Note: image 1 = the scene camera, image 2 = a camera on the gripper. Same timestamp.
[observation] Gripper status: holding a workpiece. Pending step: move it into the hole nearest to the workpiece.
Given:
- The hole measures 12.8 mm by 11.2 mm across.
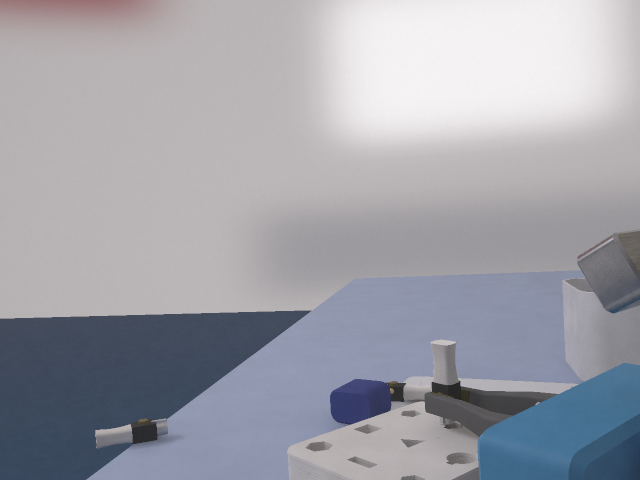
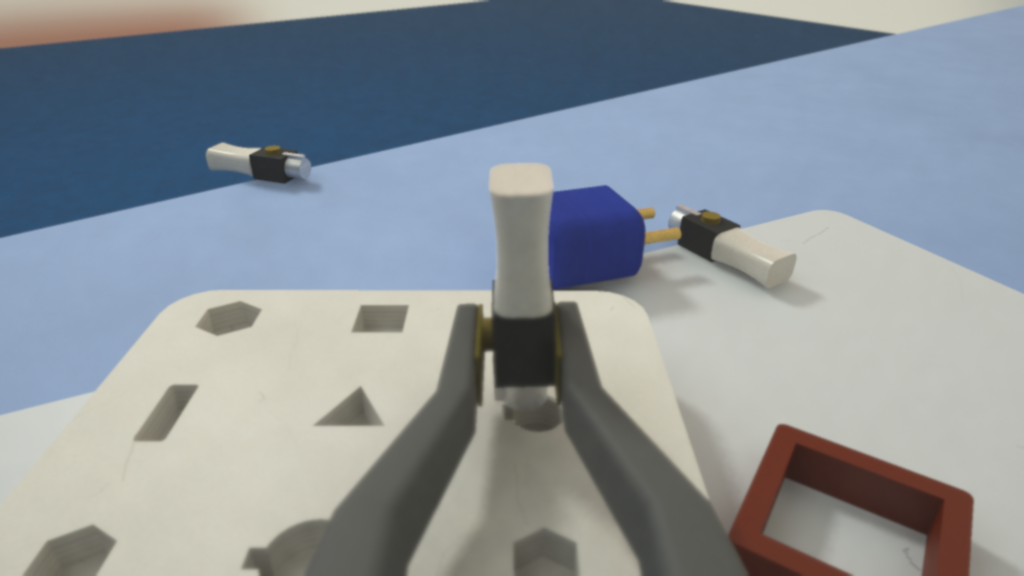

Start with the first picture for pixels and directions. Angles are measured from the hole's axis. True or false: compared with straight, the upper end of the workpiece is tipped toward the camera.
True
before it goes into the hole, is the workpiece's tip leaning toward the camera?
no
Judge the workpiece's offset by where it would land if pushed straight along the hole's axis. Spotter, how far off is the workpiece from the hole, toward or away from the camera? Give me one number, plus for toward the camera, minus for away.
+0.8 mm
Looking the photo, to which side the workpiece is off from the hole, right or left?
Left
